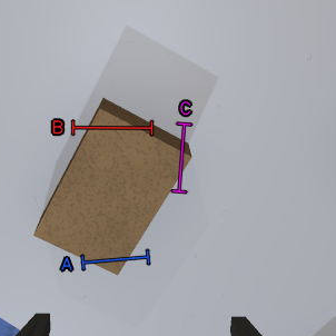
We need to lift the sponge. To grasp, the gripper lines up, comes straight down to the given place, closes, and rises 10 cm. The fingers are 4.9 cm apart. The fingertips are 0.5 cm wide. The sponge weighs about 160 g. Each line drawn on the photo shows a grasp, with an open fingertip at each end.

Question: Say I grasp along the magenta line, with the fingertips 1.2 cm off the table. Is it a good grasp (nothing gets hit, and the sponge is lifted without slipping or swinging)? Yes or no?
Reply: No
